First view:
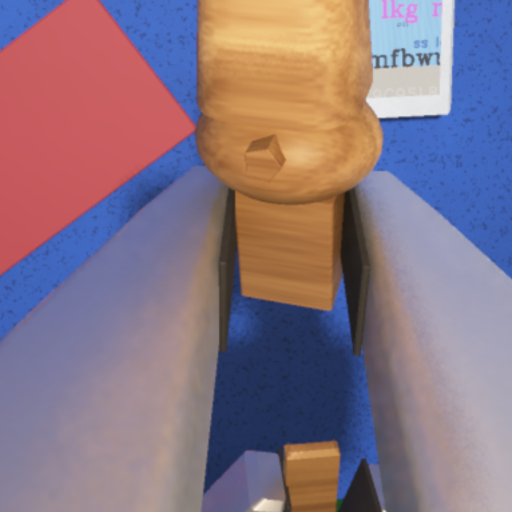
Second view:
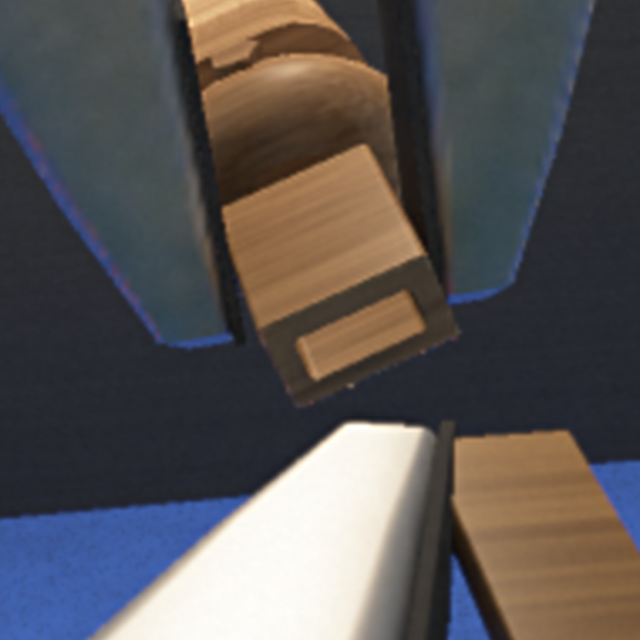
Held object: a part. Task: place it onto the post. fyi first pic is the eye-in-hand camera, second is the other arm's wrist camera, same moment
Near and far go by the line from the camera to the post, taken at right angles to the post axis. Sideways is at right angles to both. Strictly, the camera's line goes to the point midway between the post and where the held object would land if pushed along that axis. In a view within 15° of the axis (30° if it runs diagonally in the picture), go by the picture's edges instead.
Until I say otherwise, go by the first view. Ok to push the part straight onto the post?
Not yet. Swing the part's rear end 2° right and 8° farther from the camera, pivoting on its leading end. Roll it 23° counterclockwise, as seen from its rear end. Move the part 3.9 mm right and 3.4 mm closer to the camera. Then slide it straight on.
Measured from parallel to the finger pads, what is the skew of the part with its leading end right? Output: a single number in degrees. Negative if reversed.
4
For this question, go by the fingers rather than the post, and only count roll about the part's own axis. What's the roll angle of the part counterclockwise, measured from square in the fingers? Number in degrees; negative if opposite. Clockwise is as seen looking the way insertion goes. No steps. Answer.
-15
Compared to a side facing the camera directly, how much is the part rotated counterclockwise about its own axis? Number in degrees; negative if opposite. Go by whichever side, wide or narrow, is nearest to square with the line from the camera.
-16
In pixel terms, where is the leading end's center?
(292, 286)
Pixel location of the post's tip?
(312, 446)
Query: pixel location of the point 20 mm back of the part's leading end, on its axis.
(288, 169)
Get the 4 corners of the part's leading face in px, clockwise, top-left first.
(256, 262), (342, 276), (331, 312), (240, 296)
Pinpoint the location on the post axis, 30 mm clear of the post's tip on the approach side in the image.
(320, 287)
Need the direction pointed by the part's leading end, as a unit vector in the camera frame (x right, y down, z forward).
[0.04, 0.80, 0.59]
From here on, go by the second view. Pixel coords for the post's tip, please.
(494, 453)
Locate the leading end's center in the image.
(361, 334)
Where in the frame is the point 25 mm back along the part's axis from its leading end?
(292, 179)
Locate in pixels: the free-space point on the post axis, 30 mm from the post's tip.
(400, 267)
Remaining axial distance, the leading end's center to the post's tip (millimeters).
27.7 mm
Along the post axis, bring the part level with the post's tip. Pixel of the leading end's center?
(438, 519)
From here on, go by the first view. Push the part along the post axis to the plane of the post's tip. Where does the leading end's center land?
(288, 429)
